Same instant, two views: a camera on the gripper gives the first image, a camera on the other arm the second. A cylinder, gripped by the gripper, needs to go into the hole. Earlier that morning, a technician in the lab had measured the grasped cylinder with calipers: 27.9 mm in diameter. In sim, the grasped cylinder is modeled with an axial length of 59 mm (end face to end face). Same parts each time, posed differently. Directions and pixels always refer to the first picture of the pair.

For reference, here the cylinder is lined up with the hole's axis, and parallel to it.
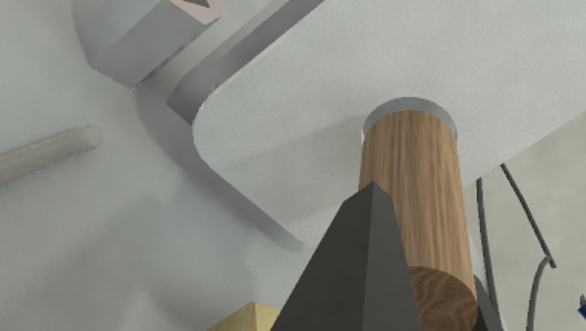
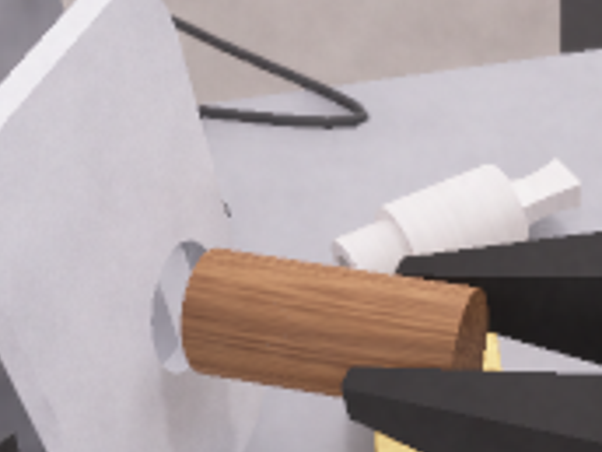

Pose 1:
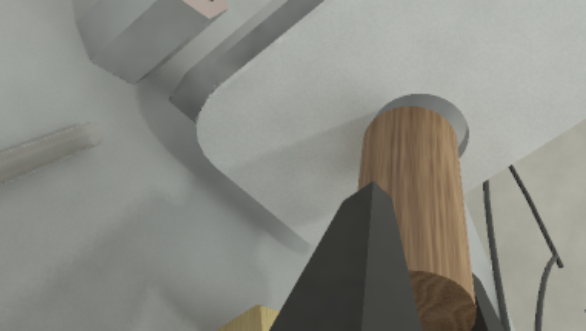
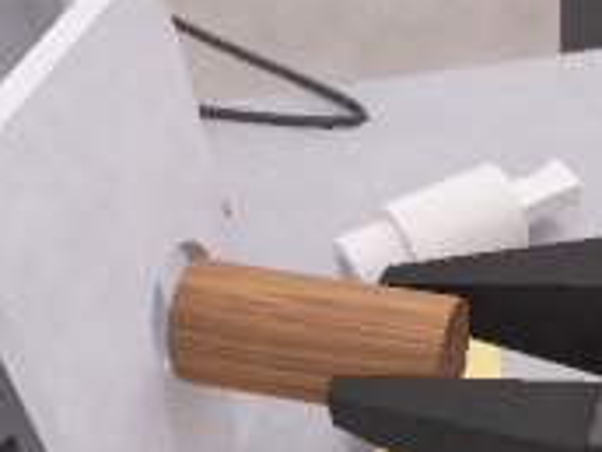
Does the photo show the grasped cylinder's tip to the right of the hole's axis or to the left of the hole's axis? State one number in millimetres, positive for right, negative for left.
-3
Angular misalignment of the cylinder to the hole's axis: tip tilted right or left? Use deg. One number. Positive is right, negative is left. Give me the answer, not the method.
0
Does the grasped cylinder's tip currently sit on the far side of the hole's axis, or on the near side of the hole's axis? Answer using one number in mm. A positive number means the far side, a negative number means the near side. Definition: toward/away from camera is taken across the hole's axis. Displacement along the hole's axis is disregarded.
2

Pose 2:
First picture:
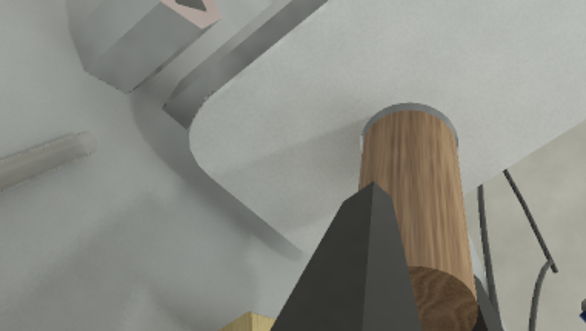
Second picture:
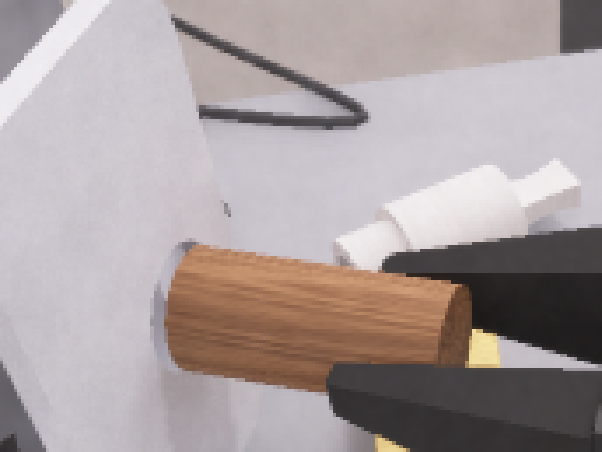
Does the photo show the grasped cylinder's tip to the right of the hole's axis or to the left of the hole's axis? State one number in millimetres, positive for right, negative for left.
0
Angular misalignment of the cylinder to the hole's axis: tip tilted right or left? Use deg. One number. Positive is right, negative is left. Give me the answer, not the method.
0
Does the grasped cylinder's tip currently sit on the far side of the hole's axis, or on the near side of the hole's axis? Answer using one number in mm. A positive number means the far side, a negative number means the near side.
0
